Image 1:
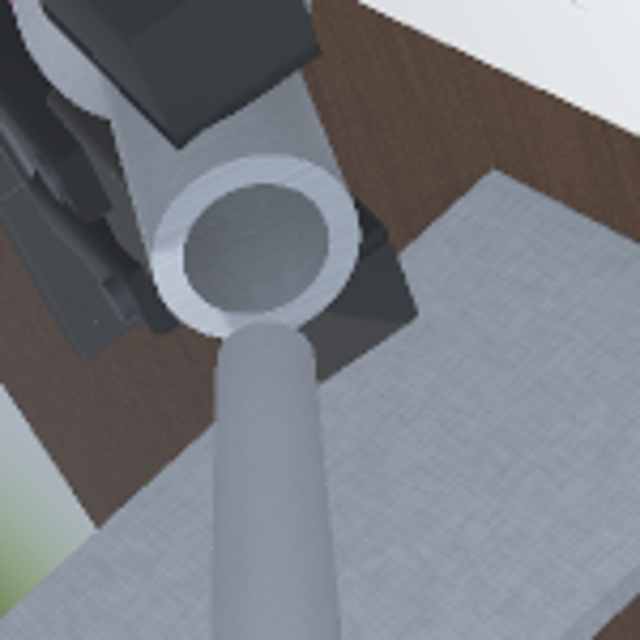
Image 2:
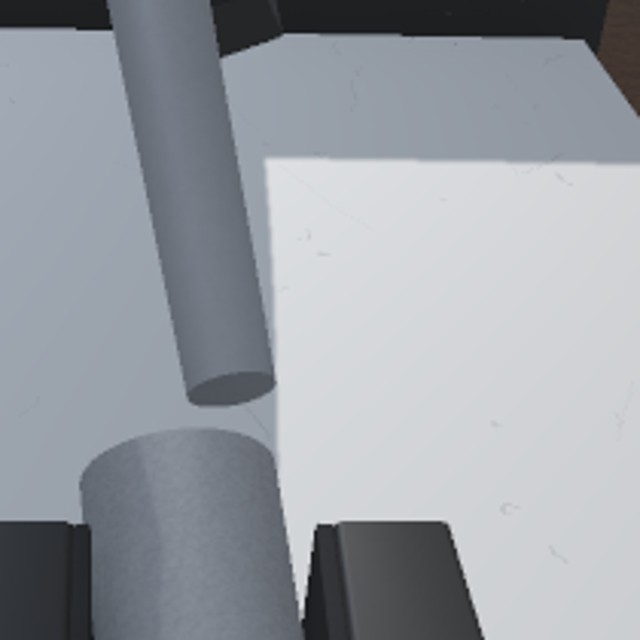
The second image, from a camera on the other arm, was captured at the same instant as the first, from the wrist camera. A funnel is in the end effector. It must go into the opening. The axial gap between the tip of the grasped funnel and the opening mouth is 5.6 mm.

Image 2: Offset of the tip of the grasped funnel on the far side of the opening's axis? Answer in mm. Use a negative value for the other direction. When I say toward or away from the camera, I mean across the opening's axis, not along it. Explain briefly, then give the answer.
Image 2: tip at (231,390), opening at (177,477)
Image 1: tip at (265,362), opening at (256,250)
Let g be the gap along the axis, d the offset away from image 2's camera, and s the offset to the right in image 2
s ≈ 4.8 mm
In image 2 it looks 5.8 mm out along the axis: 0.89 g - 0.46 d + 0.01 s = 5.8
In image 1 it looks -1.8 mm across the axis (right is positive): 1.0 d - 0.05 s = -1.8
Solving: g = 5.7 mm, d = -1.6 mm
Answer: -1.6
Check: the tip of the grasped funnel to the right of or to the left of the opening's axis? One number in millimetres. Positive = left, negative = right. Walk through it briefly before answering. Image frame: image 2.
Tip at (231,390), opening at (177,477)
Gap along the axis ≈ 5.6 mm
Pushed straight in, it lands at (242,457)
Its miss has a component of 66.6 px right
Scale that way ≈ 13.98 px/mm
Offset = 66.6 / 13.98 = 4.8 mm
Answer: -4.8
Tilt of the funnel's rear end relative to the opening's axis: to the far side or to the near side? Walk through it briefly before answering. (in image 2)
Tip at (231,390)
30 mm back along its center line: (165,40)
If it were straight, that would be at (184,76)
The difference has a component of 43.1 px to the near side
At about 8.74 px/mm, that's 43.1 / 8.74 = 4.9 mm
Its rear end leans asin(4.9 / 30) = 9° that way, so its tip points to the far side
Answer: near side
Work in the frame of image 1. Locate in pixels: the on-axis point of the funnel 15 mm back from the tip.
(271,507)
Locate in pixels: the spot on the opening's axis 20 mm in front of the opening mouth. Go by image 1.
(318,432)
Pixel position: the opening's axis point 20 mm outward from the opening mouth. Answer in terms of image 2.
(148,251)
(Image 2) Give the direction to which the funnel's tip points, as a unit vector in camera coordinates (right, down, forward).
[0.15, 0.94, -0.31]
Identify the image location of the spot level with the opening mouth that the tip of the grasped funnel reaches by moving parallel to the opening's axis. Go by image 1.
(250,314)
